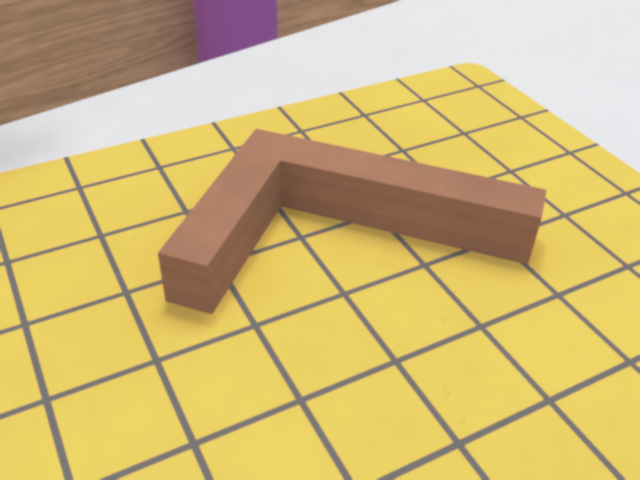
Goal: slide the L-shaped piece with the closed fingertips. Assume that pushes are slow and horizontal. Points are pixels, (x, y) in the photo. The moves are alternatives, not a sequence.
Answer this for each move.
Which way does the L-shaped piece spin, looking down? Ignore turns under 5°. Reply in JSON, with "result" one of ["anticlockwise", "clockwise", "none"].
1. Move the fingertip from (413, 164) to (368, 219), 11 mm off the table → {"result": "clockwise"}
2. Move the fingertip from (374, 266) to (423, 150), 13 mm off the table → {"result": "anticlockwise"}
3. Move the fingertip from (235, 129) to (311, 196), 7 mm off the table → {"result": "anticlockwise"}
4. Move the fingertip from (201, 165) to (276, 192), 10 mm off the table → {"result": "none"}
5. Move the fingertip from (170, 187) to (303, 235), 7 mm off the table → {"result": "anticlockwise"}
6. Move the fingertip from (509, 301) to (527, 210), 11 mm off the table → {"result": "anticlockwise"}
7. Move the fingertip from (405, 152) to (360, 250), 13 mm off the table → {"result": "clockwise"}
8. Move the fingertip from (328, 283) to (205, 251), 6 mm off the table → {"result": "clockwise"}
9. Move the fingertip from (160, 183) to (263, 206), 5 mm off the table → {"result": "none"}
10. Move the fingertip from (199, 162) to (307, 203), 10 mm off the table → {"result": "none"}
